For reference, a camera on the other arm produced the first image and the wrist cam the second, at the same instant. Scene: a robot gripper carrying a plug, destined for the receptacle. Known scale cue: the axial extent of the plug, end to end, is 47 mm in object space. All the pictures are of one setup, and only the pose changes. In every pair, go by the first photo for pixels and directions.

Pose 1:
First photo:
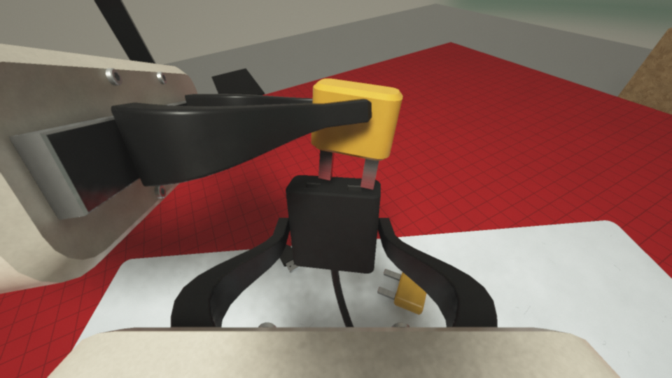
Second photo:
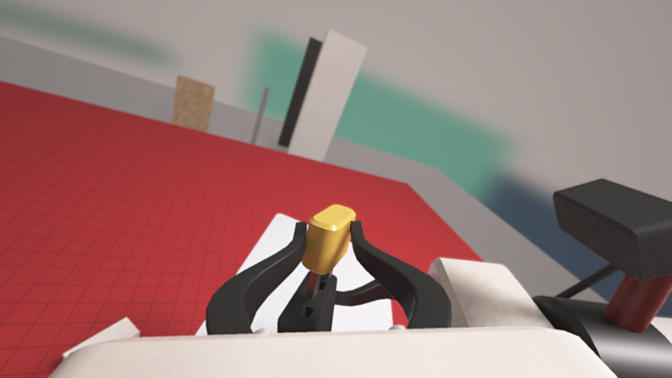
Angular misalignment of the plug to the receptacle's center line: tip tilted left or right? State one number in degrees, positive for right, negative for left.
-5.4
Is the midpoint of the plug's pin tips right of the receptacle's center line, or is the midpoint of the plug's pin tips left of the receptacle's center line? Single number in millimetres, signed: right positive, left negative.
+6.6
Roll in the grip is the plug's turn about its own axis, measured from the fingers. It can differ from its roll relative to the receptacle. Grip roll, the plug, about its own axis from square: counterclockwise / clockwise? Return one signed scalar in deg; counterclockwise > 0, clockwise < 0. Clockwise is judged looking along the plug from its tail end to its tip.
-24.3
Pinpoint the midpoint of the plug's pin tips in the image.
(345, 182)
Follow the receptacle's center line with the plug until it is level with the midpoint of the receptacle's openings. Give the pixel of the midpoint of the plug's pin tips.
(345, 187)
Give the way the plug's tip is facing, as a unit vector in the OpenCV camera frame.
[-0.08, 0.83, 0.55]

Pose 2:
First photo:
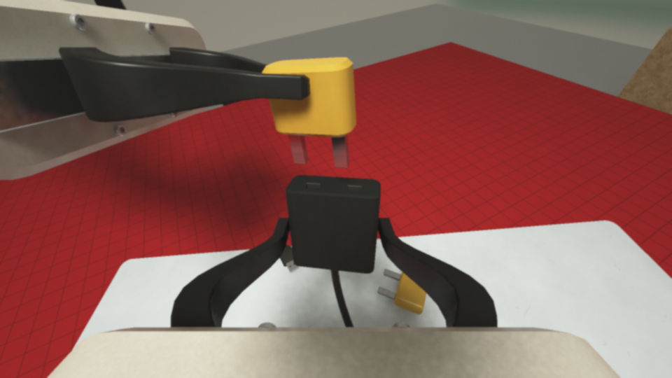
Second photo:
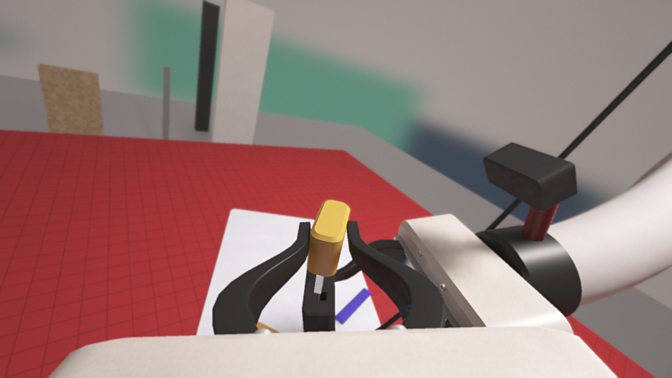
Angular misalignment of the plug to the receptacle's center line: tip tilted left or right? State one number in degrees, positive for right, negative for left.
+5.7
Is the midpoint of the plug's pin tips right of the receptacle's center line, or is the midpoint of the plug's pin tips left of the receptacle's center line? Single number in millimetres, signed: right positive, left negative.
-5.6
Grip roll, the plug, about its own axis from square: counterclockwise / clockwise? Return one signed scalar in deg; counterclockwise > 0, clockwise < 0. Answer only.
-12.6
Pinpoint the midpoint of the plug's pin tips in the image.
(321, 164)
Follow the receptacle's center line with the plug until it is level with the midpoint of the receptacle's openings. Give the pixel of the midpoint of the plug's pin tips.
(322, 185)
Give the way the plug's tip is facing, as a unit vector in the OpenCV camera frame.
[0.10, 0.81, 0.58]

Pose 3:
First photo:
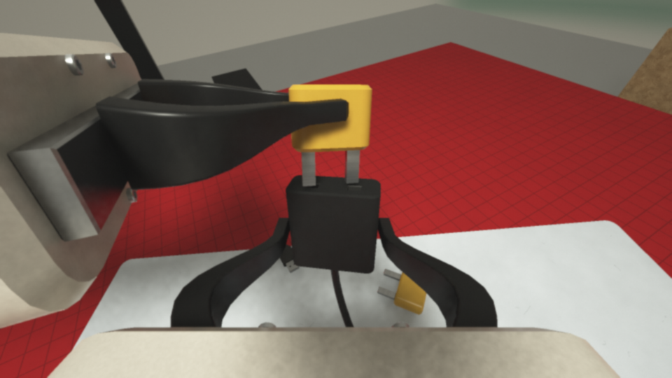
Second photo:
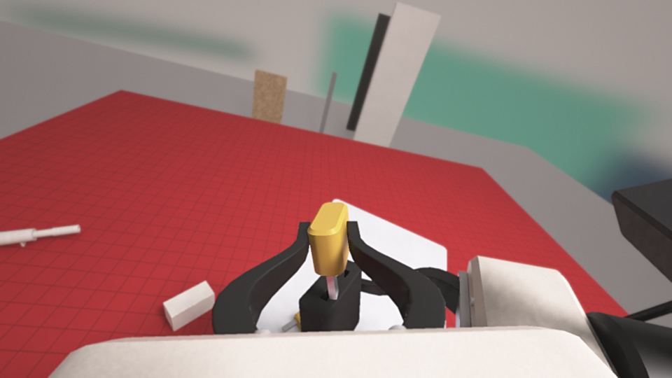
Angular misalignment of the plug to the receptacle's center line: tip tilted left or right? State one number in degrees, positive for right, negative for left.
-0.8
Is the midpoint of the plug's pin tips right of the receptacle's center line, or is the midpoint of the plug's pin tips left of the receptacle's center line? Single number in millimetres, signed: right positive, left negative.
-1.3
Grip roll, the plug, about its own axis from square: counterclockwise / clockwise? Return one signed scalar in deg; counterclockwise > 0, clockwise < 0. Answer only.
-13.5
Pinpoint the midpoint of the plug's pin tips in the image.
(330, 183)
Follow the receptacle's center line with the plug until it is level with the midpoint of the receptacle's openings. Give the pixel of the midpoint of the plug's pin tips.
(330, 188)
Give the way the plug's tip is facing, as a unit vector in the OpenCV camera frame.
[0.00, 0.93, 0.36]

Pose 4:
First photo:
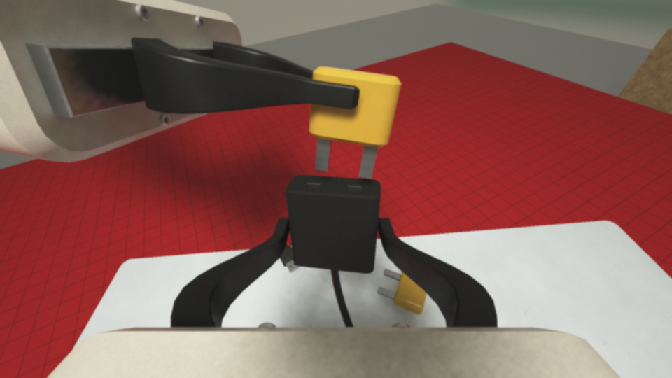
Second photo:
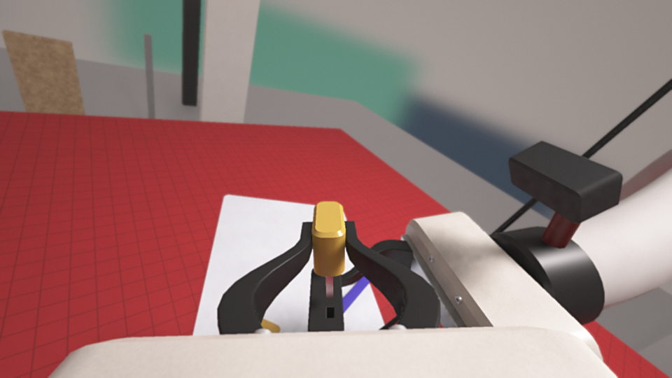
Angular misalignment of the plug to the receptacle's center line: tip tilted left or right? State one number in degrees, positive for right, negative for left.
-7.0
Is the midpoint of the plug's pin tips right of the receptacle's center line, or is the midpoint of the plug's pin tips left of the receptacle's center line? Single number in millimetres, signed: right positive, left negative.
+5.2
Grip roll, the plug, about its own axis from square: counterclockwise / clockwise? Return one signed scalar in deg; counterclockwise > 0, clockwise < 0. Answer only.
0.0
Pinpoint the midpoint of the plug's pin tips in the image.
(343, 173)
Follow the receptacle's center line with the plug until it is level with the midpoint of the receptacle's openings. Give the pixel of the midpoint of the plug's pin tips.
(343, 187)
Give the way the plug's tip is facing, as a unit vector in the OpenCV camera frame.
[-0.11, 0.87, 0.48]

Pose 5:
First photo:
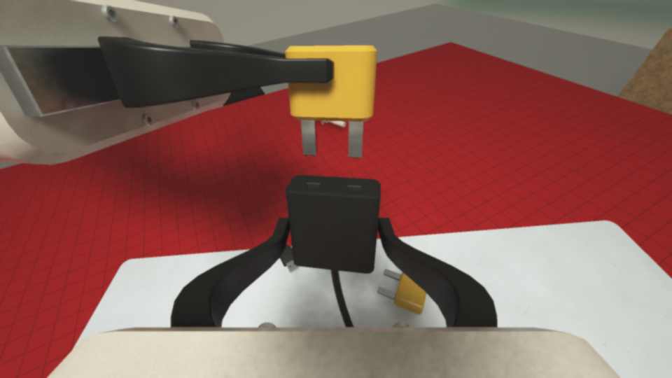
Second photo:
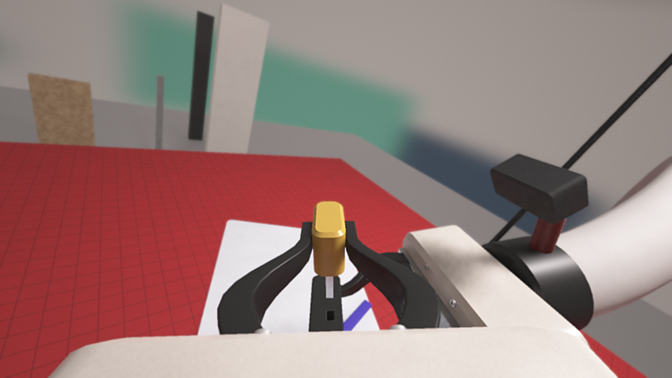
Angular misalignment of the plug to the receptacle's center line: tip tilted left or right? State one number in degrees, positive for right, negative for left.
0.0
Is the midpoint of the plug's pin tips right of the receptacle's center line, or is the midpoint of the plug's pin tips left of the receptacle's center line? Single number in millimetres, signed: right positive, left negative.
0.0
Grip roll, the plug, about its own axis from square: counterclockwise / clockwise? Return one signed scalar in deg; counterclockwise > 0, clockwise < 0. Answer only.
0.0
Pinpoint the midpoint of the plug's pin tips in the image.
(332, 155)
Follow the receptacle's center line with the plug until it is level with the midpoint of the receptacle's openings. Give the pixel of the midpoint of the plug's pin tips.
(333, 186)
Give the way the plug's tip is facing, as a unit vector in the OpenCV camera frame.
[0.01, 0.88, 0.48]
